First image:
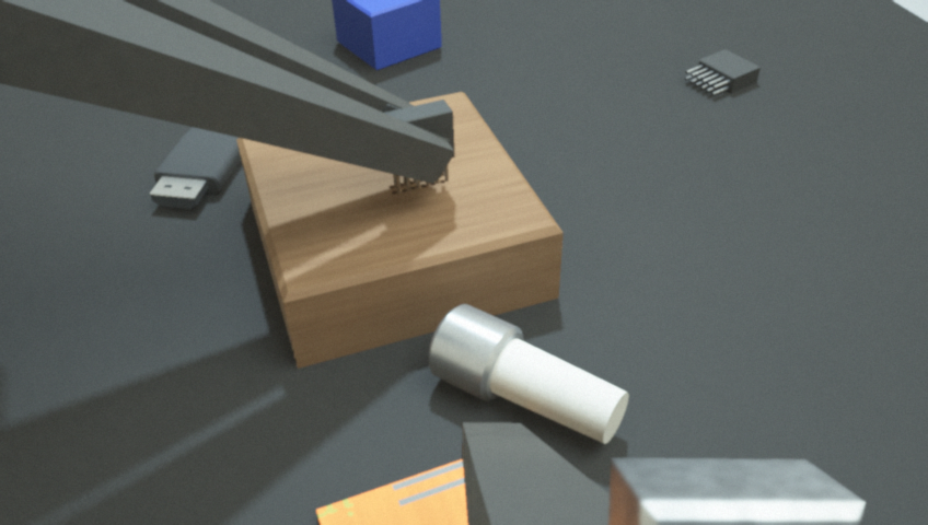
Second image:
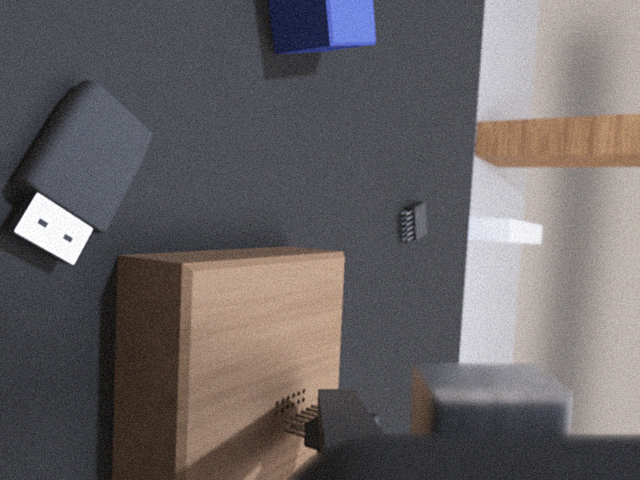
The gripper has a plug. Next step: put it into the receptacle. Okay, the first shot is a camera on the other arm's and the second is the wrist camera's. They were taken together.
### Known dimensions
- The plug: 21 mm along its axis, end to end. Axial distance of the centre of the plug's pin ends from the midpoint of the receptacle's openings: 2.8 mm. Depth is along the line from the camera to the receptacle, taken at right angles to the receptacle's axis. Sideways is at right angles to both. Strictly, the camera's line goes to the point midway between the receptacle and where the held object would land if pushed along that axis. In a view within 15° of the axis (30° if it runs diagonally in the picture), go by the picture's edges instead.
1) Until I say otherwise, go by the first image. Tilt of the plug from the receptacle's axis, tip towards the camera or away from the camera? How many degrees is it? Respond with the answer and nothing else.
towards, 0.7 degrees

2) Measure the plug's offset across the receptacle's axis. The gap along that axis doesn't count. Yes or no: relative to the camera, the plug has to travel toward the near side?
No

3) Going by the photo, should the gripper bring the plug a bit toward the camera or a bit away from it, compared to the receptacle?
A bit away from the camera, 3.7 mm.

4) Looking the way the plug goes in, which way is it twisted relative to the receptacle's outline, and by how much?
Counterclockwise, 2.3°

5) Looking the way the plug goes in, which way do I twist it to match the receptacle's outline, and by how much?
Clockwise, 2.3°

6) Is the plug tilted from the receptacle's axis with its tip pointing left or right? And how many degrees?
right, 0.2 degrees

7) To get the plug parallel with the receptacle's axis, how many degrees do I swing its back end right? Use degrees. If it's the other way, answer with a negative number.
0.2
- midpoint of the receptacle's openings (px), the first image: (417, 184)
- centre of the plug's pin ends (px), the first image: (421, 183)
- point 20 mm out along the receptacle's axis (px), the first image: (412, 117)
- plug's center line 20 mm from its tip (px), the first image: (416, 114)
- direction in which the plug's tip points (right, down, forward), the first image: [0.03, 0.76, 0.65]
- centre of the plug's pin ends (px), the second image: (298, 417)
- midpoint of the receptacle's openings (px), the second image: (290, 401)
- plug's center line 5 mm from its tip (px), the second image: (313, 421)
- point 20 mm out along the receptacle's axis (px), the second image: (353, 419)
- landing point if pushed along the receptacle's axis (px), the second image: (290, 415)
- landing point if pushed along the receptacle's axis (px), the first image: (422, 192)
